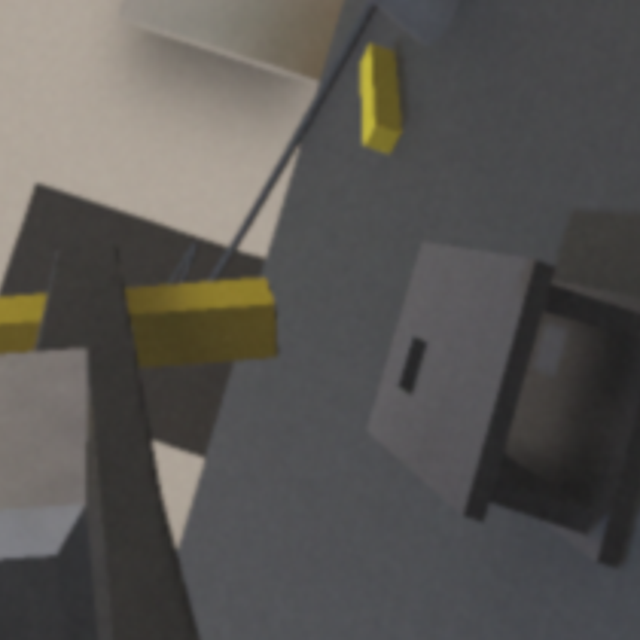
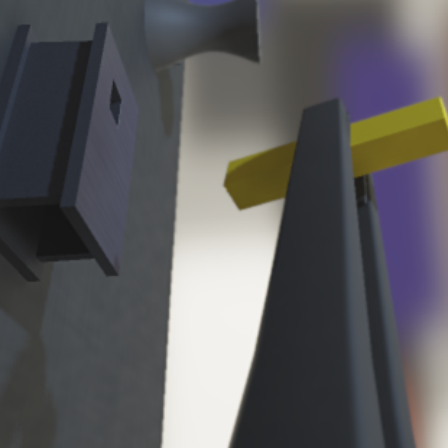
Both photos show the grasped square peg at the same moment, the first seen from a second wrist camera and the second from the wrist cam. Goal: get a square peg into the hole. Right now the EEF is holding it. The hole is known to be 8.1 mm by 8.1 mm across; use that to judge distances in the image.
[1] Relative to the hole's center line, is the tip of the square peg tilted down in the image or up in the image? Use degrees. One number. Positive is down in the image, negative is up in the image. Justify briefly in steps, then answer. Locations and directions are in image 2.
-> Tip at [233, 186]
30 mm back along its center line: [366, 146]
If it were straight, that would be at [372, 178]
The difference has a component of 34.5 px up in the image
At about 4.75 px/mm, that's 34.5 / 4.75 = 7.3 mm
Its back end leans asin(7.3 / 30) = 14° that way, so its tip points down in the image
Answer: 14

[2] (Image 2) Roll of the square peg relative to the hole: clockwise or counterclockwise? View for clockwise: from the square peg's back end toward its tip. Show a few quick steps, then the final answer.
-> Across its tip, its midline runs from [224, 173] to [241, 199]
Matched to the hole, that would run from [224, 178] to [241, 194]
So it's rolled about 20° clockwise
Answer: clockwise

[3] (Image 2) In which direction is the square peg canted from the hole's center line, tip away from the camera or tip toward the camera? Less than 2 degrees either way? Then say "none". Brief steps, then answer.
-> If it were straight, the square peg would be seen about 86° from end-on
It's seen about 67° from end-on
Its back end leans 86 - 67 = 19° toward the camera, so its tip points away from the camera
Answer: away

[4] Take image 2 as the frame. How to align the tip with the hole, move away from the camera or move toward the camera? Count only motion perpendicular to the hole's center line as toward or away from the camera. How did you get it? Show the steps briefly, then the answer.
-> Image 2: tip at [233, 186], hole at [115, 103]
Image 1: tip at [272, 317], hole at [412, 364]
Let g be the gap along the axis, d the offset away from image 2's camera, and s the offset downward in image 2
s ≈ 19.6 mm
In image 2 it looks 22.3 mm out along the axis: 0.97 g + 0.25 d - 0.02 s = 22.3
In image 1 it looks -0.1 mm across the axis (down is positive): -0.85 d - 0.53 s = -0.1
Solving: g = 26.5 mm, d = -12.1 mm
Answer: away

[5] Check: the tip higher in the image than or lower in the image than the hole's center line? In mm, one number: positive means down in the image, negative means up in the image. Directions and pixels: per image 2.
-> 19.6

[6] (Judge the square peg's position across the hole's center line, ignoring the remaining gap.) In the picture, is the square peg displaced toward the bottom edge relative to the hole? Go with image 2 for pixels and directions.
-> Yes
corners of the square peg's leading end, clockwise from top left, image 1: [267, 277], [276, 303], [278, 357], [269, 329]
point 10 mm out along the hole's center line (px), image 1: [349, 343]
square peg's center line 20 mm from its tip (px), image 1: [122, 328]
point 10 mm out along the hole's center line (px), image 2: [160, 101]
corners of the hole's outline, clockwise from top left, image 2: [113, 78], [122, 100], [118, 128], [109, 106]
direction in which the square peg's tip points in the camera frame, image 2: [-0.94, 0.29, 0.20]
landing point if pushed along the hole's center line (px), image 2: [104, 193]
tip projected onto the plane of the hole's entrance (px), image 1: [465, 382]
